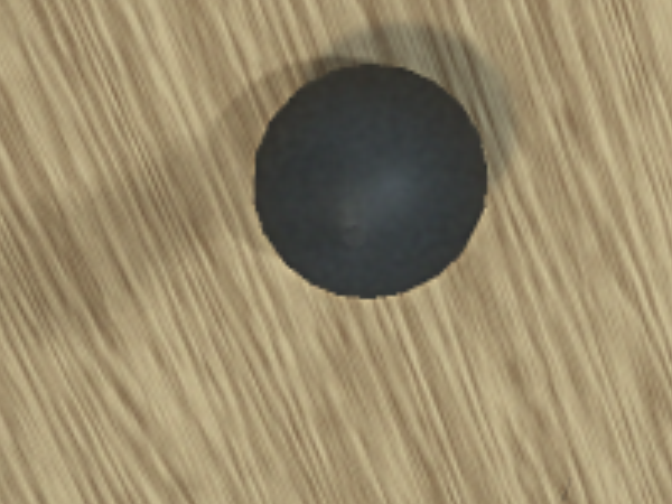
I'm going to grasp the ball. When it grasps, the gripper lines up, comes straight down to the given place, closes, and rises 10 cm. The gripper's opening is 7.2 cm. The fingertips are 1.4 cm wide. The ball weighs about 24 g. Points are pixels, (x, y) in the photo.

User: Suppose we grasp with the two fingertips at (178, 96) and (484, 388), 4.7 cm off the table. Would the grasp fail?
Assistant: Yes
